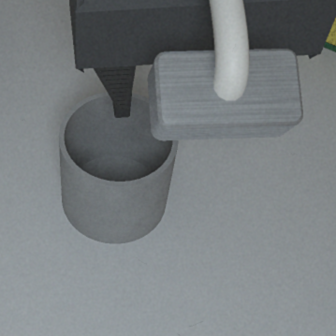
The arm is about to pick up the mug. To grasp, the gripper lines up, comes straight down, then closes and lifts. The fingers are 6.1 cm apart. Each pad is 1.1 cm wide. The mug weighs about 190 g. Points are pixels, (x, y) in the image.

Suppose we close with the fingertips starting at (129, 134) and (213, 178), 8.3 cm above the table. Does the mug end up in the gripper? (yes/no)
no
